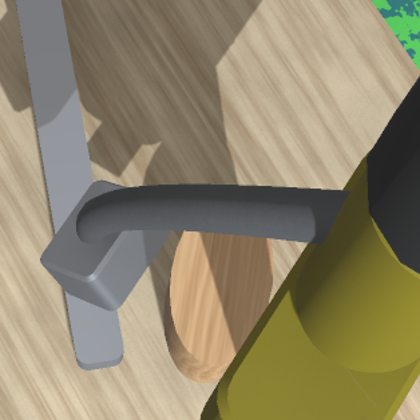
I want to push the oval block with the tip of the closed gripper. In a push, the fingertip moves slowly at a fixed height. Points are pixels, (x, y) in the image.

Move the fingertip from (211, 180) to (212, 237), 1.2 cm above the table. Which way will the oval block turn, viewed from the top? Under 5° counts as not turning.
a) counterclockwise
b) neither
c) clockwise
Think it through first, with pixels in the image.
In the image, it goes mostly down.
The center of mass is at (216, 291). Projected to the push's height, it's at (214, 296).
The push's line passes through the center of mass.
Pushing down, through the center of mass, slides it with almost no turn.
Answer: b
